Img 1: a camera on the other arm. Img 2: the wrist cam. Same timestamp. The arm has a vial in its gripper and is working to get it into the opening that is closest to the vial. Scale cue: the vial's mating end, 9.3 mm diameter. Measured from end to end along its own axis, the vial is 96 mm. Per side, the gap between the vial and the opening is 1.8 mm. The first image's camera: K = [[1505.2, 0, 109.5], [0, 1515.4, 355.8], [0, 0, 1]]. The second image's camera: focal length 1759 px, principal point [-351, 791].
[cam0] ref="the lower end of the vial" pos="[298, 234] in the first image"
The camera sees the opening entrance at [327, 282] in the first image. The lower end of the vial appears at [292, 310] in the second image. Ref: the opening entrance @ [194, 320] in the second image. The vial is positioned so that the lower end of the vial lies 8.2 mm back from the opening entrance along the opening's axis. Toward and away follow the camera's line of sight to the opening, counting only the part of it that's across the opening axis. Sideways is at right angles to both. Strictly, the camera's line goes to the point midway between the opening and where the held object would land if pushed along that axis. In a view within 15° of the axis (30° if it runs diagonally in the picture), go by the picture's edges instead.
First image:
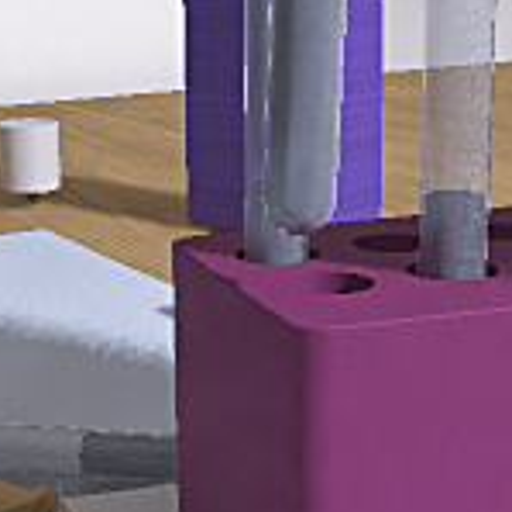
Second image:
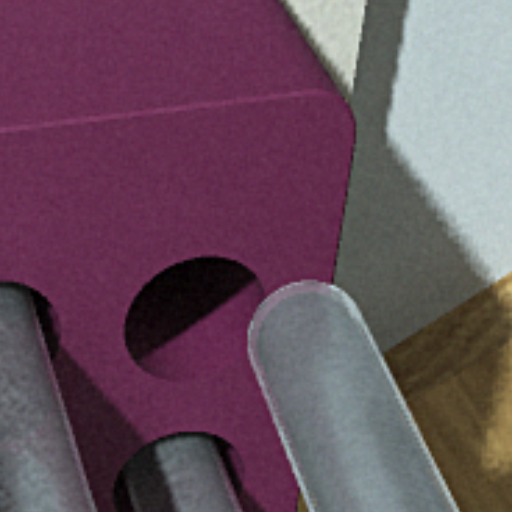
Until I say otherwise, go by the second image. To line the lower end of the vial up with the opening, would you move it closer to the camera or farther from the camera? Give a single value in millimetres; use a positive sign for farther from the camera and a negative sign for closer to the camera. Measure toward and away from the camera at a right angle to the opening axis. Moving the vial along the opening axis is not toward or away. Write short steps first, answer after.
The second image: tip at [292, 310], opening at [194, 320]
The first image: tip at [298, 234], opening at [327, 282]
Let g be the gap along the axis, d the offset away from the second image's camera, and s the offset to the right in the second image
s ≈ 7.6 mm
In the second image it looks 2.9 mm out along the axis: 0.56 g + 0.83 d - 0.03 s = 2.9
In the first image it looks 6.2 mm out along the axis: 0.97 g + 0.16 d - 0.18 s = 6.2
Solving: g = 8.1 mm, d = -1.7 mm
So: 1.7
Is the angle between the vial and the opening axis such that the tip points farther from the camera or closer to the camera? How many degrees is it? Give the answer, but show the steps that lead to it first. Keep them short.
Tip at [292, 310]
20 mm back along its center line: [349, 438]
If it were straight, that would be at [358, 441]
The difference has a component of 6.3 px closer to the camera
At about 9.91 px/mm, that's 6.3 / 9.91 = 0.6 mm
Its tail end leans asin(0.6 / 20) = 2° that way, so its tip points farther from the camera
So: 2 degrees farther
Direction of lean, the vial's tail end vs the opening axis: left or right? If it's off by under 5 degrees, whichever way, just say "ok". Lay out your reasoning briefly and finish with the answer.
Tip at [292, 310]
20 mm back along its center line: [349, 438]
If it were straight, that would be at [358, 441]
The difference has a component of 7.6 px left
At about 14.02 px/mm, that's 7.6 / 14.02 = 0.5 mm
Its tail end leans asin(0.5 / 20) = 1° that way, so its tip points right
So: ok
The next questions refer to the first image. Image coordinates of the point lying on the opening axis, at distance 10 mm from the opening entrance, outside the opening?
[327, 209]
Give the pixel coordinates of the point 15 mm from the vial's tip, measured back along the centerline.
[303, 117]
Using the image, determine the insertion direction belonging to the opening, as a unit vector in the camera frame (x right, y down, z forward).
[0.04, 0.96, 0.29]
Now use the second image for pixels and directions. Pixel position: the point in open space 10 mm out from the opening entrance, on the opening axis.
[219, 378]
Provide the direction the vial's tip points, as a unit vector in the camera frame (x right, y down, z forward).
[0.04, -0.70, 0.72]
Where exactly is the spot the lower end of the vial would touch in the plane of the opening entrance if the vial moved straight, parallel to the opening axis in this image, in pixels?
[269, 264]
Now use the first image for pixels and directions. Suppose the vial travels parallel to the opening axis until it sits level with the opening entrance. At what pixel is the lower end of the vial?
[298, 295]
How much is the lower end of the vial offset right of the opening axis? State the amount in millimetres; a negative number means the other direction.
-3.8
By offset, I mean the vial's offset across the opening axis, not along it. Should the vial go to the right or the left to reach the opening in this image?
The right
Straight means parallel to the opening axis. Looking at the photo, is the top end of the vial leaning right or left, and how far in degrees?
Right, 2°
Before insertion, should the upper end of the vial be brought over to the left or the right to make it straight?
left
